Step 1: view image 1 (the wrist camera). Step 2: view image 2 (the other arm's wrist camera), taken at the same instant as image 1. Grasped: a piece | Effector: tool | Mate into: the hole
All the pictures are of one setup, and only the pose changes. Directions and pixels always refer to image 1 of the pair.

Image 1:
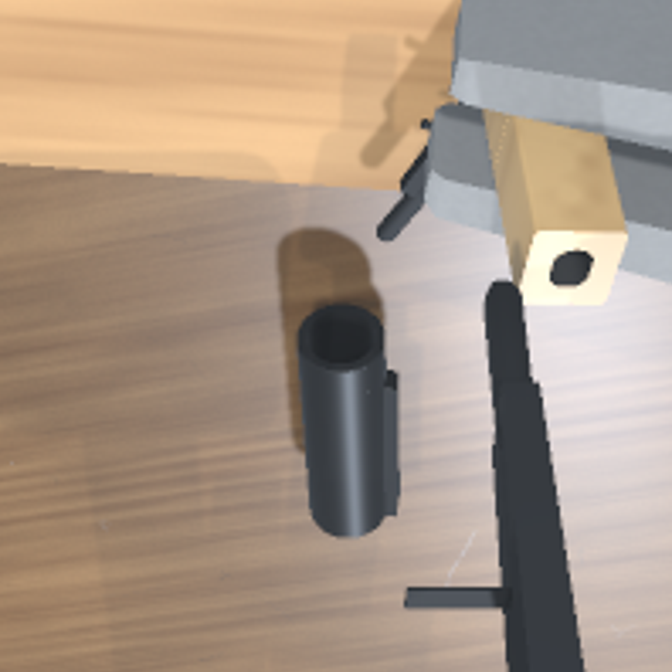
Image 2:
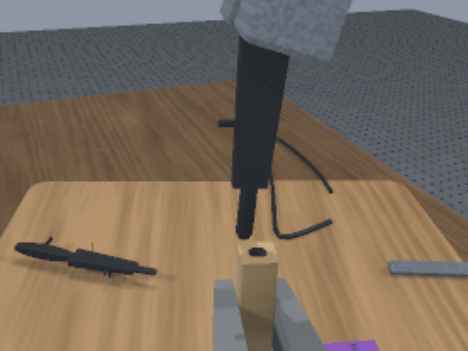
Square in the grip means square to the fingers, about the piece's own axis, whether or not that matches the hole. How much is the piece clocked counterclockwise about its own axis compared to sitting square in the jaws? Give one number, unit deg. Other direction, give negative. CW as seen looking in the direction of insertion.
0

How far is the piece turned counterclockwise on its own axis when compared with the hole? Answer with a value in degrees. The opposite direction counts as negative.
5

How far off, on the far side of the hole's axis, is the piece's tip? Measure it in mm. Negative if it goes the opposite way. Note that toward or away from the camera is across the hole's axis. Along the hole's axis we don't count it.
0.8

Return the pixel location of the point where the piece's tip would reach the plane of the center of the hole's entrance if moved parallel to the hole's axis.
[500, 289]

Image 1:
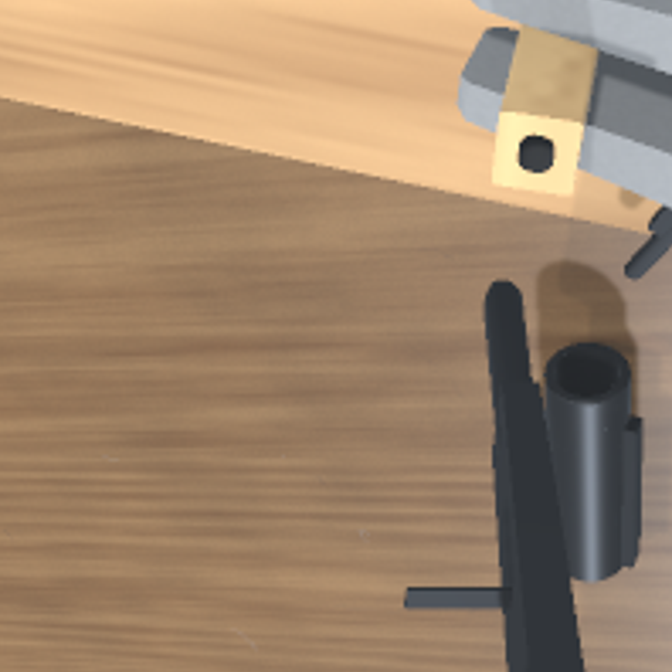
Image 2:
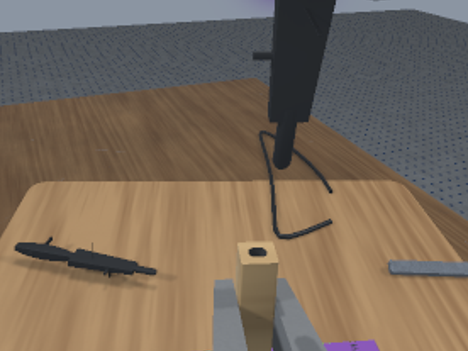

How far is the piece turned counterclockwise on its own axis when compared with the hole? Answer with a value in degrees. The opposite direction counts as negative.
0

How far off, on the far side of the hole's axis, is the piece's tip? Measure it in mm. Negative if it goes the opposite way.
-3.6

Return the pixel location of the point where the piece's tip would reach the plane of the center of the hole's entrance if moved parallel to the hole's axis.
[539, 119]

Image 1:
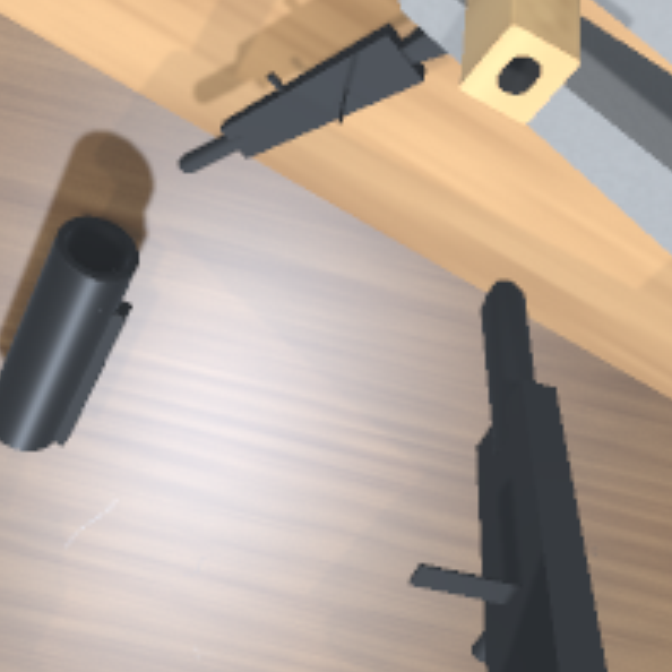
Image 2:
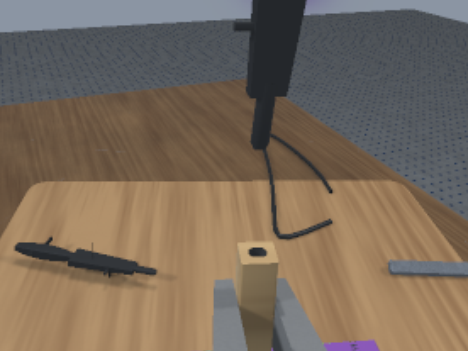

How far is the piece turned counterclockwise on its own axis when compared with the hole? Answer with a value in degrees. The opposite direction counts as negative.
10

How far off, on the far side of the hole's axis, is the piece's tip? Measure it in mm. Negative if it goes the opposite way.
1.0

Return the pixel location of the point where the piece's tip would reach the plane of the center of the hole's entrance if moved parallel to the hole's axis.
[510, 85]

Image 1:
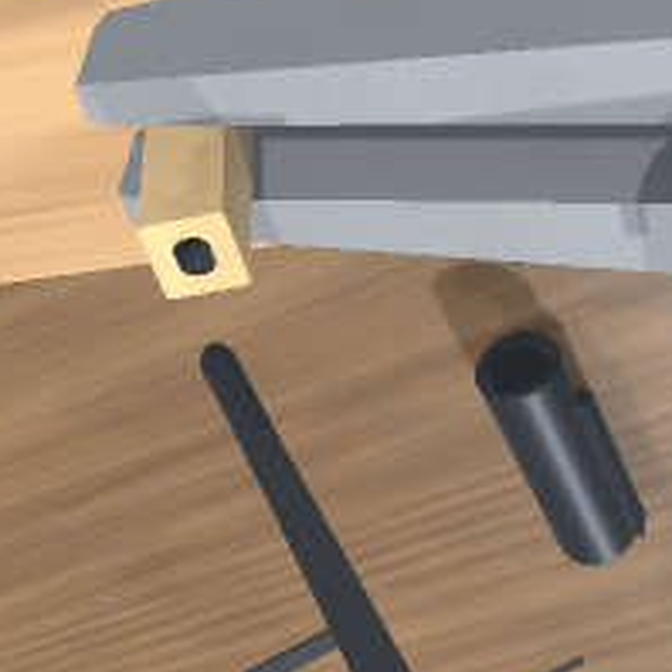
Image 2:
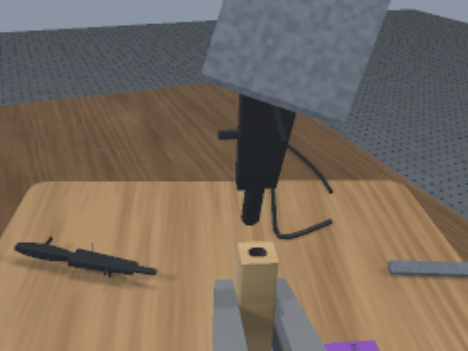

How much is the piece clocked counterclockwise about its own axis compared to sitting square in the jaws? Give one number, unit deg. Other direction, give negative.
18

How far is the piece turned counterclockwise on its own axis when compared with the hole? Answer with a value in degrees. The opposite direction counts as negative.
2

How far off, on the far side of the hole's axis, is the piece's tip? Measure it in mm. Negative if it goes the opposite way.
1.9

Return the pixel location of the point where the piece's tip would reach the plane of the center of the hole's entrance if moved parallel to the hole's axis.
[217, 275]
